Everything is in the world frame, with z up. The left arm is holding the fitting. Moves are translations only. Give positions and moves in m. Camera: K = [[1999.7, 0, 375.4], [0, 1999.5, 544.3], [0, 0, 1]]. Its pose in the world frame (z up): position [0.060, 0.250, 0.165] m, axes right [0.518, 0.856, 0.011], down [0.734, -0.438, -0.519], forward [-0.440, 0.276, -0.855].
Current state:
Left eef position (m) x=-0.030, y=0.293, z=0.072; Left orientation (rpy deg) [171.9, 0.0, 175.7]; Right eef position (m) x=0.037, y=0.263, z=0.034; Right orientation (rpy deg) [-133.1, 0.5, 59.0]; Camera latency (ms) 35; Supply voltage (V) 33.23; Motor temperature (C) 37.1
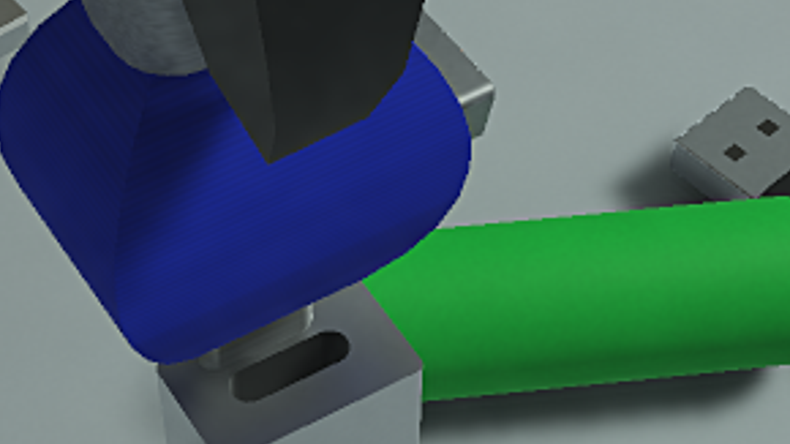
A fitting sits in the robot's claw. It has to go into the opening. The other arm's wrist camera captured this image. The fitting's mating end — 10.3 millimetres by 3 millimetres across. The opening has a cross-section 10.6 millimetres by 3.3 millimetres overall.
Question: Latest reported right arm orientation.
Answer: [-133.1, 0.5, 59.0]
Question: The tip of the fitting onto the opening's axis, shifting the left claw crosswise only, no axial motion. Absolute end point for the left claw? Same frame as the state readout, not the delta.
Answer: x=-0.026, y=0.294, z=0.072
